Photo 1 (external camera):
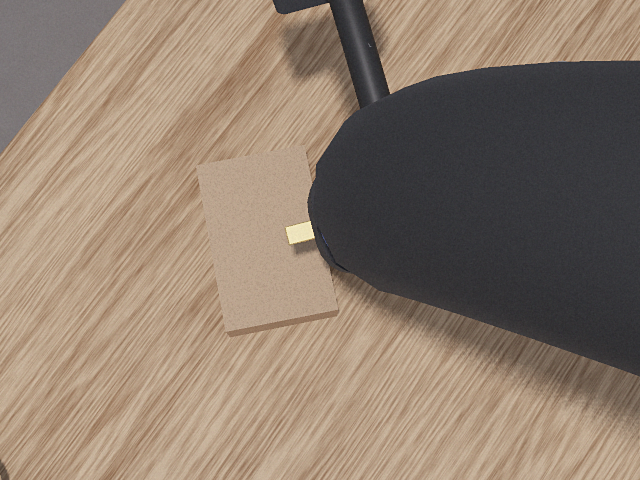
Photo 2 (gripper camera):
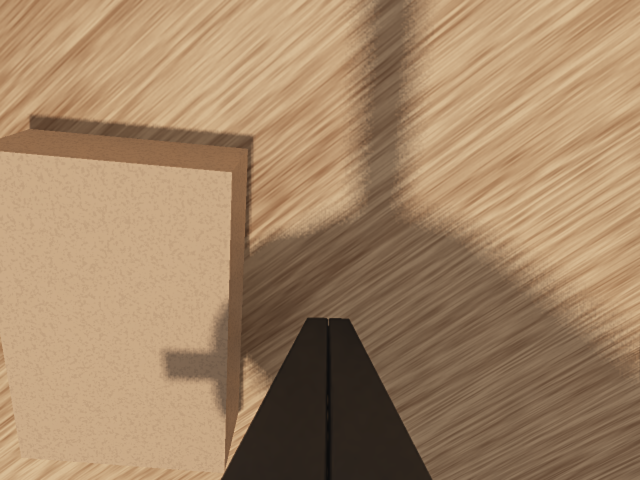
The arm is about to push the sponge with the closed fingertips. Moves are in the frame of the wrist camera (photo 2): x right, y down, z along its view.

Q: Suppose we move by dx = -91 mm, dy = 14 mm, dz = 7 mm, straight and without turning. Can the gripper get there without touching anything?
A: No
